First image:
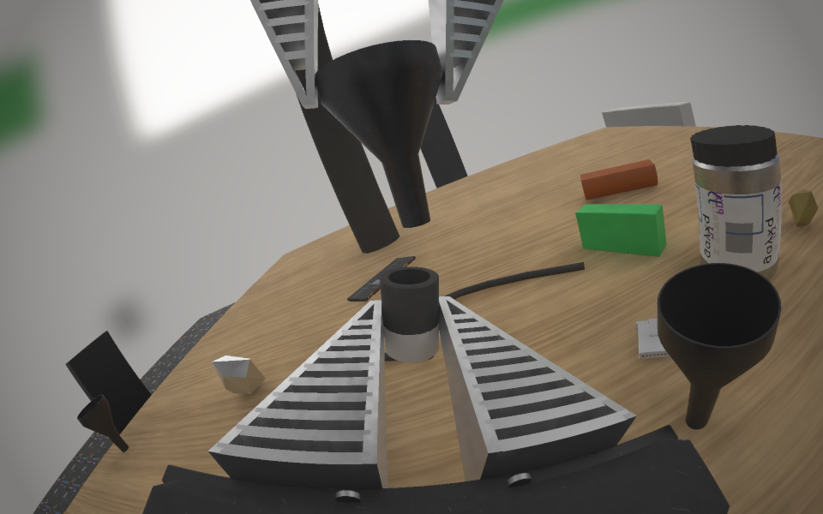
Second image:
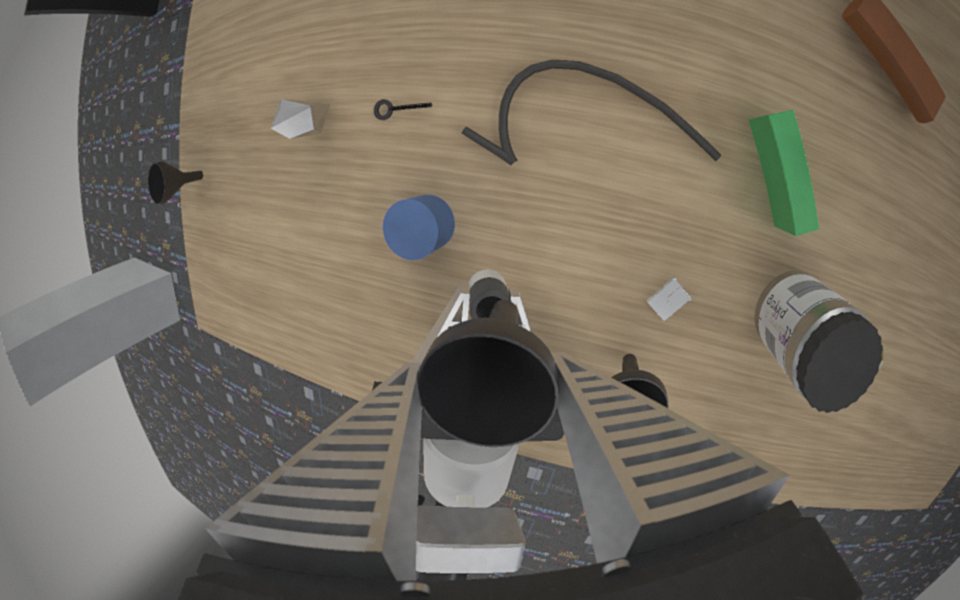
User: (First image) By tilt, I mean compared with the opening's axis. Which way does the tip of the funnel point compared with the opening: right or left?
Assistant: Right
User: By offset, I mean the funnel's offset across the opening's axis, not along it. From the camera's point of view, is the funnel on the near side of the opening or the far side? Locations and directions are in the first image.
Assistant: The far side.
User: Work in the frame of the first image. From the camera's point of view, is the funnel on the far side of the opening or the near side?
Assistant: The far side
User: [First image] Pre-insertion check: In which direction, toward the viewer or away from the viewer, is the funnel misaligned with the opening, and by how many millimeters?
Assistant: Away from the viewer, 8.5 mm
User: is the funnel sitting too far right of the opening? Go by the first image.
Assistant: yes
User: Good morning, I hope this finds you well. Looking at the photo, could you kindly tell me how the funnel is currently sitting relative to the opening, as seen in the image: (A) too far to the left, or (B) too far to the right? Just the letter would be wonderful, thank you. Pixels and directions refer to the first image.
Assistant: B
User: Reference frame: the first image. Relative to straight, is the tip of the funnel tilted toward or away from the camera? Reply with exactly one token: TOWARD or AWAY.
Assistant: AWAY
